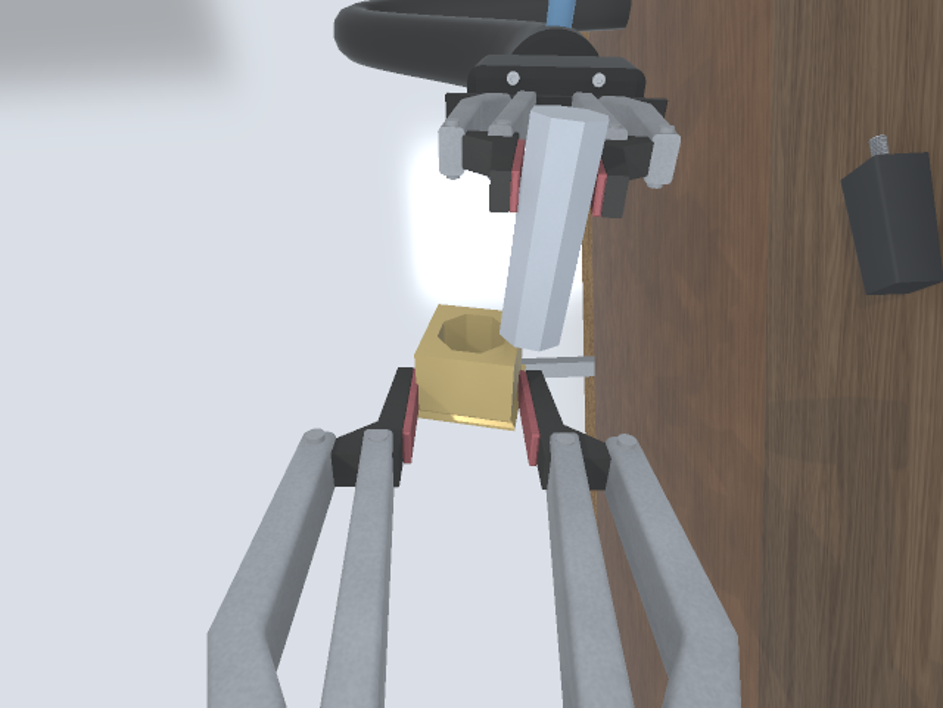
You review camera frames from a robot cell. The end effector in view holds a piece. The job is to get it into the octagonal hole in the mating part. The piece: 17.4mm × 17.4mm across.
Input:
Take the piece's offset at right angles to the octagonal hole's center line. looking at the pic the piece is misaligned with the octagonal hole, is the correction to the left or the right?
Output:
to the left
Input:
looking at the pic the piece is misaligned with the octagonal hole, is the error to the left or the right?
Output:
to the right
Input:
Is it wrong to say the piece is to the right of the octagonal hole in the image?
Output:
No
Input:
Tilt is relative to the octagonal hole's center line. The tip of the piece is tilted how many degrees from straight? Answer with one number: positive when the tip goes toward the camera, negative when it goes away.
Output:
+2°
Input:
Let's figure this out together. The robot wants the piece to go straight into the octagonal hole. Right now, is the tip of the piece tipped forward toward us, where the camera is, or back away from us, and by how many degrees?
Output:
Forward toward us, 2 degrees.
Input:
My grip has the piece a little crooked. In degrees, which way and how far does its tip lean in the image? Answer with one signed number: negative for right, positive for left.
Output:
5°
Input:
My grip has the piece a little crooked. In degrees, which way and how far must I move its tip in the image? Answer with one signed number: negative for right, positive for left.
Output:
-5°
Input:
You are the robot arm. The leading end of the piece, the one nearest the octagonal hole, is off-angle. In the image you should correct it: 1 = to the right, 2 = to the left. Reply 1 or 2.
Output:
1
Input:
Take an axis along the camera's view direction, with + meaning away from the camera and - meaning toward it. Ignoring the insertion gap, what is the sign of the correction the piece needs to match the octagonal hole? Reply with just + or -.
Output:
+
